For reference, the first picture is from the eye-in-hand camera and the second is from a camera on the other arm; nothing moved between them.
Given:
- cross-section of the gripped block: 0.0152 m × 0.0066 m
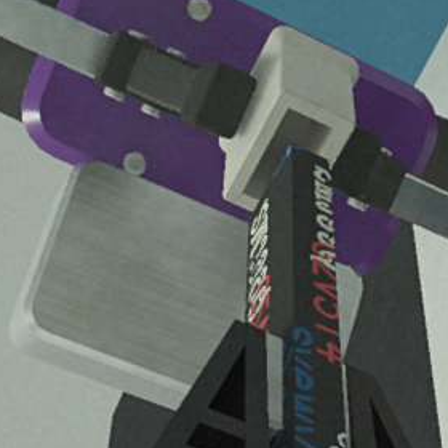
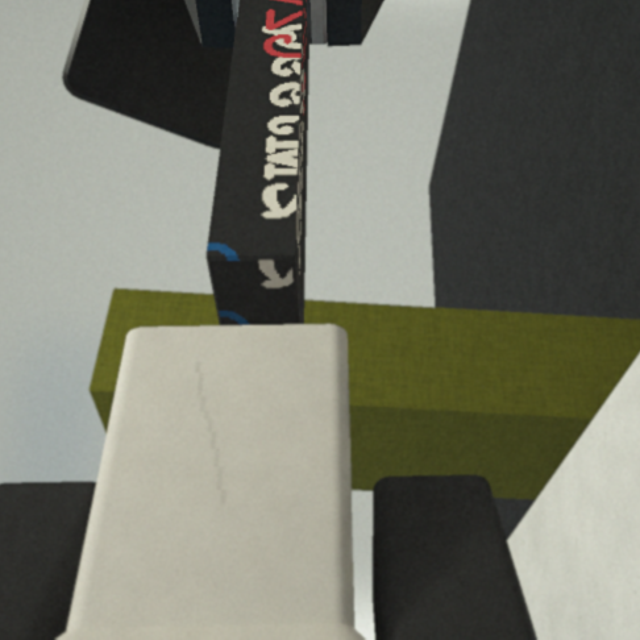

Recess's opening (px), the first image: (288, 161)
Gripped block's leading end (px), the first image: (288, 188)
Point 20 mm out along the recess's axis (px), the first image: (288, 223)
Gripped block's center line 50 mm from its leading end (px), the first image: (289, 378)
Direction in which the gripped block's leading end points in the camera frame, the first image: [0.01, -0.62, 0.78]
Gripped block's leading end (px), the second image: (258, 322)
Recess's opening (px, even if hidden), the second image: (252, 418)
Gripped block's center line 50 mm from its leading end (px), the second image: (279, 7)
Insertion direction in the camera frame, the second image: [0.02, 0.77, -0.64]
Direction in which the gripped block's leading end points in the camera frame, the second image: [0.02, 0.77, -0.64]
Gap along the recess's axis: 9.2 mm
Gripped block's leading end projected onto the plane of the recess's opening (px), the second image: (252, 418)
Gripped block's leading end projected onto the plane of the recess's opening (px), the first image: (288, 161)

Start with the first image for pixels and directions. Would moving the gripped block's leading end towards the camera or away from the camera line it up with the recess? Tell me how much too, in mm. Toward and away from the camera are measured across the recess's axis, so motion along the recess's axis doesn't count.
0.0 mm

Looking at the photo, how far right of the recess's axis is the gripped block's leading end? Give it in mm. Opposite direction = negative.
0.0
